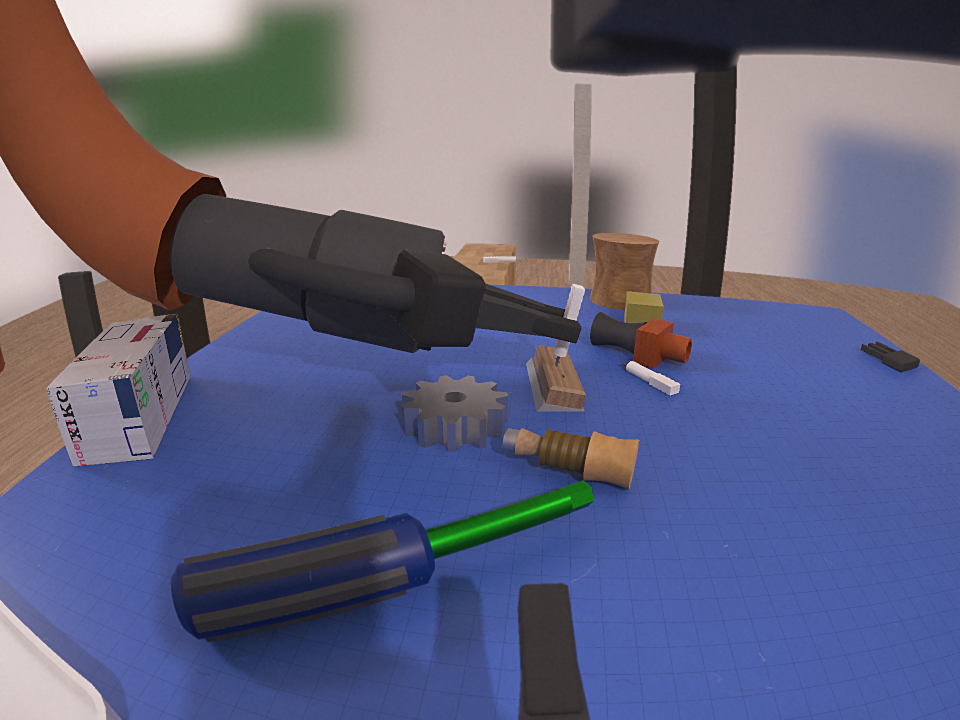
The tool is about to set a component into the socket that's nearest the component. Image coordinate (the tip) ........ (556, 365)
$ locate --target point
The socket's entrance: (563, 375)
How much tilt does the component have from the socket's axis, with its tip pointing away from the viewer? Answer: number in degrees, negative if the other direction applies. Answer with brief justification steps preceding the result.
If it were straight, the component would be seen about 69° from end-on
It's seen about 70° from end-on
Its rear end leans 70 - 69 = 1° away from the viewer, so its tip points toward the viewer
Answer: -1

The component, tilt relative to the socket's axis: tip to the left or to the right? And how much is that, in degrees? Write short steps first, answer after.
Tip at (556, 365)
30 mm back along its center line: (571, 313)
If it were straight, that would be at (570, 312)
The difference has a component of 1.0 px to the right
At about 1.94 px/mm, that's 1.0 / 1.94 = 0.5 mm
Its rear end leans asin(0.5 / 30) = 1° that way, so its tip points to the left
Answer: 1° left

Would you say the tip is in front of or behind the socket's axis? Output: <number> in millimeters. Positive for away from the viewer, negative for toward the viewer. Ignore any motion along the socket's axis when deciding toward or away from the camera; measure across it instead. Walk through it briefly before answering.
Tip at (556, 365), socket at (563, 375)
Gap along the axis ≈ 4.3 mm
Pushed straight in, it lands at (554, 373)
Its miss has a component of 0.4 px away from the viewer
Scale that way ≈ 0.68 px/mm
Offset = 0.4 / 0.68 = 0.6 mm
Answer: 0.6

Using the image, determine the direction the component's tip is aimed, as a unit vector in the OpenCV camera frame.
[-0.21, 0.91, 0.36]

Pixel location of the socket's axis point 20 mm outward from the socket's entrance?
(572, 341)
